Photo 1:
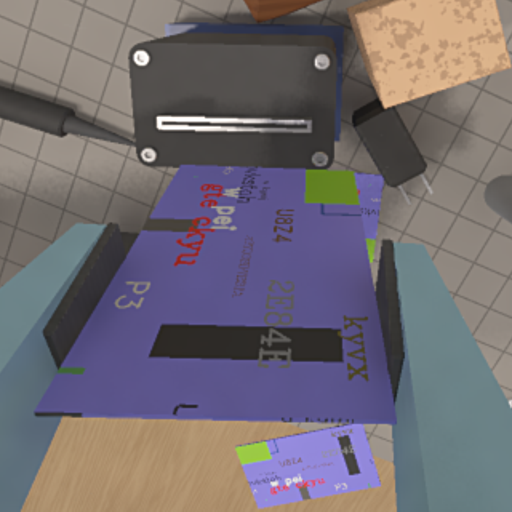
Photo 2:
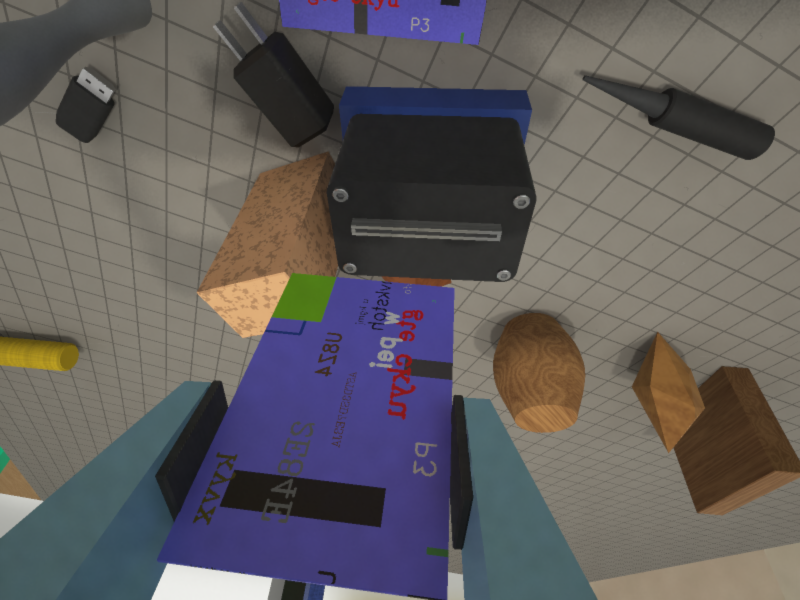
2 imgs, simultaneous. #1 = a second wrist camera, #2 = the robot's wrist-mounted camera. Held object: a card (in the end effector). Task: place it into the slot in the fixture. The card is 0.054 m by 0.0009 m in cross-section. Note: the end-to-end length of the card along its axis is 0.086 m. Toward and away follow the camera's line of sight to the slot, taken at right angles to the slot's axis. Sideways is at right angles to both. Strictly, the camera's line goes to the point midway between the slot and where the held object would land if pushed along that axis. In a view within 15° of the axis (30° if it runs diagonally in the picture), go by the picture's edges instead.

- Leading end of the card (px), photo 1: (267, 168)
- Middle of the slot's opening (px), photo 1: (234, 124)
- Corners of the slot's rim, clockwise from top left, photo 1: (163, 120), (305, 124), (305, 128), (163, 125)
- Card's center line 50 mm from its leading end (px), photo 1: (247, 268)
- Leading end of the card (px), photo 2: (372, 280)
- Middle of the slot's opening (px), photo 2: (425, 233)
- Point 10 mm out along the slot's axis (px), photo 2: (424, 250)
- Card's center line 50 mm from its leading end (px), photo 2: (340, 411)
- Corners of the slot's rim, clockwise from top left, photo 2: (356, 228), (495, 234), (495, 238), (356, 232)
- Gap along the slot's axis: 32.3 mm
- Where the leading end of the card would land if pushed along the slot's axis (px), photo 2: (382, 220)
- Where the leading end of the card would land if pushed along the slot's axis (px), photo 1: (278, 139)
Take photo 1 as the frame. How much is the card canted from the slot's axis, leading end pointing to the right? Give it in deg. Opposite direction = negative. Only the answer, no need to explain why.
-5
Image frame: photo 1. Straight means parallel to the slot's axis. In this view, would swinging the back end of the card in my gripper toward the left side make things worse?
No
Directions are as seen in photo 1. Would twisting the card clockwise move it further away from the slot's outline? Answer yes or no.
Yes
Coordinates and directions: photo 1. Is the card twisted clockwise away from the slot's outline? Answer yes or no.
Yes
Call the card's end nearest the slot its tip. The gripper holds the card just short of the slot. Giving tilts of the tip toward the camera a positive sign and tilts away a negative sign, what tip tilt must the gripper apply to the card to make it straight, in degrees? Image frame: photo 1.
-4°
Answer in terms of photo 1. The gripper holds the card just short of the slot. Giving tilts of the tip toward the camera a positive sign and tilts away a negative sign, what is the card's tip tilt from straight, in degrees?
+4°
